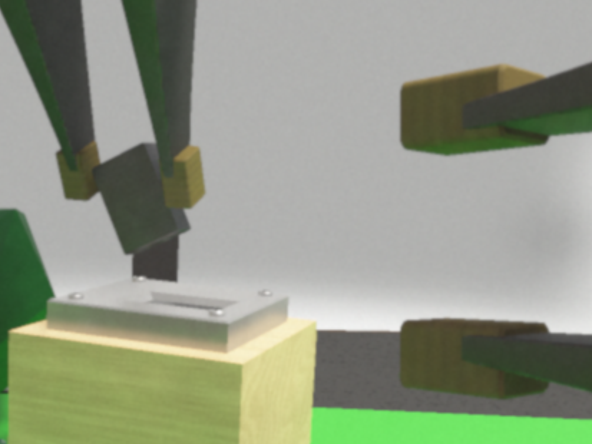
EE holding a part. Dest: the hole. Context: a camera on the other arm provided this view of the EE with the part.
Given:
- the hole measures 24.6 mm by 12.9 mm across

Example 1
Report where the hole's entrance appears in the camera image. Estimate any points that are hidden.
(181, 300)

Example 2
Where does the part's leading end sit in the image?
(158, 242)

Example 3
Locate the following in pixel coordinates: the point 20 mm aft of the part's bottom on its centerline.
(135, 184)

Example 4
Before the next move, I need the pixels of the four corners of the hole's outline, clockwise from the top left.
(131, 299), (152, 292), (231, 301), (213, 309)

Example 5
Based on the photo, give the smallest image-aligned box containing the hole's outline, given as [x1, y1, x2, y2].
[131, 292, 231, 309]

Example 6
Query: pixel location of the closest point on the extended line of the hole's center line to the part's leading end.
(183, 260)

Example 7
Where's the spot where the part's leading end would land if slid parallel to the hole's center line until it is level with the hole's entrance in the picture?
(157, 278)

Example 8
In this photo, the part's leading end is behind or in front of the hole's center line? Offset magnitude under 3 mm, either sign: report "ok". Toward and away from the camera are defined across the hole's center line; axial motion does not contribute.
behind

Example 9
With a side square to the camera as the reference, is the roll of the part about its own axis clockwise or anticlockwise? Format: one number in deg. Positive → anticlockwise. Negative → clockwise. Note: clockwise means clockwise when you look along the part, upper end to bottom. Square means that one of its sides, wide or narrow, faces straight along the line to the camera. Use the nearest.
-27

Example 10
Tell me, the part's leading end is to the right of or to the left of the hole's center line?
left

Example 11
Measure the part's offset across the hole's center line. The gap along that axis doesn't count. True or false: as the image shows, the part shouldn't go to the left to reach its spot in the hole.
True

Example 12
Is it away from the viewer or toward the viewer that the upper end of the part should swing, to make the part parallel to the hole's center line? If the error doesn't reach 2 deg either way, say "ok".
toward

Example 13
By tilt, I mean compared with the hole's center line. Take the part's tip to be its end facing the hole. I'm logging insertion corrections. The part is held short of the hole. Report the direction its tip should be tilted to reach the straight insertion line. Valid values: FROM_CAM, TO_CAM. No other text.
FROM_CAM
